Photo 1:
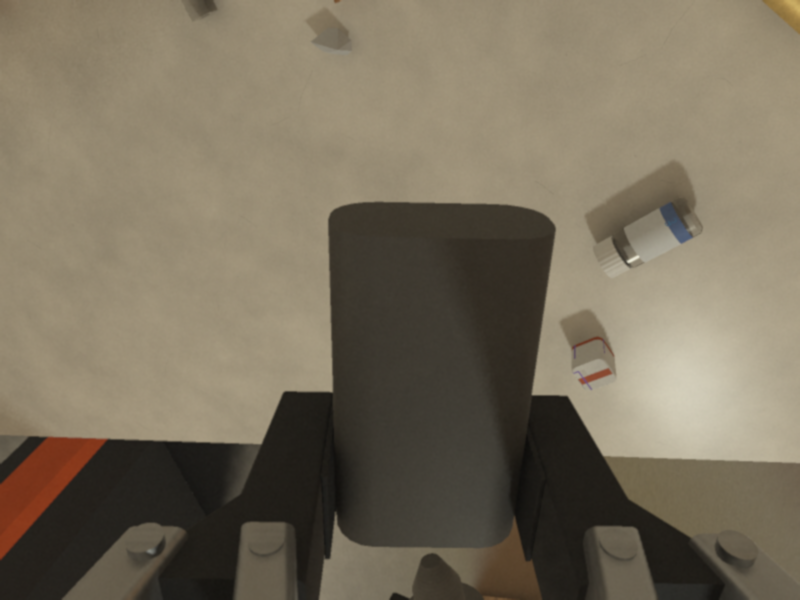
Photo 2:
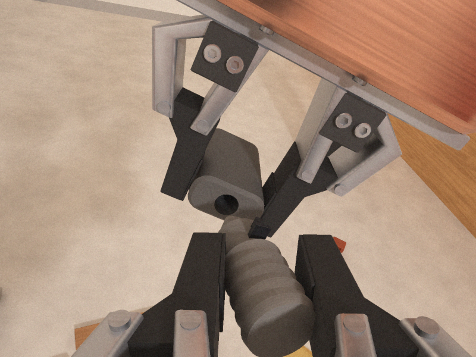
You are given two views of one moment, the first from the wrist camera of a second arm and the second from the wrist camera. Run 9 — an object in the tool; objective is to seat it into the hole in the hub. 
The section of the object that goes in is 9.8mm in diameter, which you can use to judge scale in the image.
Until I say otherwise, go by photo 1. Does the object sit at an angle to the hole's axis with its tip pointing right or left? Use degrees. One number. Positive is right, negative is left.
-15
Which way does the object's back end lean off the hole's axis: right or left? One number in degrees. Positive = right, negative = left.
15
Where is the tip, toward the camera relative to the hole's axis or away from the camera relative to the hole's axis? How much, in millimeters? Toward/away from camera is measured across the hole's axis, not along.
toward, 0.6 mm
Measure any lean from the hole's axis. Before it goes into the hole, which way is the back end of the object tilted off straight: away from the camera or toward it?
The back end is tilted 8° toward the camera.
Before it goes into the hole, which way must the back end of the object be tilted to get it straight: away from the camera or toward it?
The back end must be tilted 8° away from the camera.
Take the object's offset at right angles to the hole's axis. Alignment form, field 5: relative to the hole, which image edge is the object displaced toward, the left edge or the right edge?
Right edge
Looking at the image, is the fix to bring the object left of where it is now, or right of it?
The fix is to bring it left.
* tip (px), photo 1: (430, 560)
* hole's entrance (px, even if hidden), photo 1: (424, 515)
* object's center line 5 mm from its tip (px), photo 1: (435, 581)
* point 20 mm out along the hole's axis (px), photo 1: (420, 590)
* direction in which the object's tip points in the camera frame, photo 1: [-0.22, -0.94, -0.27]
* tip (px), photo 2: (229, 219)
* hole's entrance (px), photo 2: (226, 204)
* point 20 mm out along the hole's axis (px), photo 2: (224, 235)
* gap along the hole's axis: 10.7 mm
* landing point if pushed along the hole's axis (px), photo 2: (230, 204)
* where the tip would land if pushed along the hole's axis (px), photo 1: (433, 519)
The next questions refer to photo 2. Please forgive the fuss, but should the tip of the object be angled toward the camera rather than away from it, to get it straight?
Yes
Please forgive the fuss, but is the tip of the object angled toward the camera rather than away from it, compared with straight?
No
